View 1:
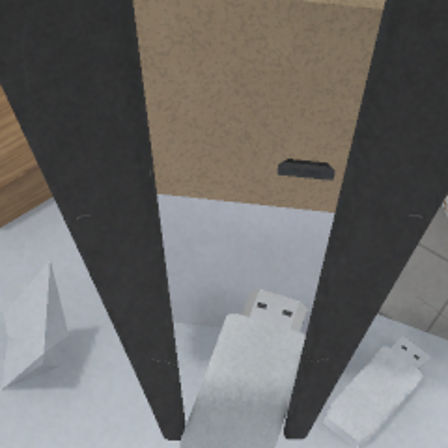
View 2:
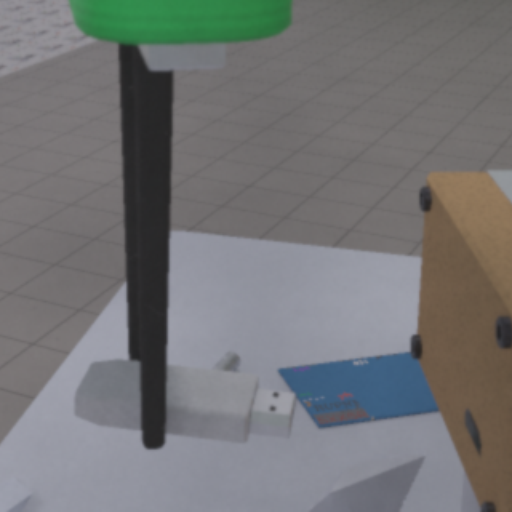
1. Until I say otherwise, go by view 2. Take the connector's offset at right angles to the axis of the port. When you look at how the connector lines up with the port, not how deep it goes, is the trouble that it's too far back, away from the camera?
Yes
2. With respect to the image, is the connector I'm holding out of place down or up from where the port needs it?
up
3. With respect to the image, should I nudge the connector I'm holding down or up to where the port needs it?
down
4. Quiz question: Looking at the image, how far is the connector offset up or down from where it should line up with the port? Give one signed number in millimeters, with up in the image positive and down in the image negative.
+3 mm
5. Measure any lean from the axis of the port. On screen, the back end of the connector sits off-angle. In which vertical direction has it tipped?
Up
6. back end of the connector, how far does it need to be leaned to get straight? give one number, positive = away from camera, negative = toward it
-10°
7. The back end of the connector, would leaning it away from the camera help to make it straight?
No
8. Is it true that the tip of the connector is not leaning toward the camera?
No
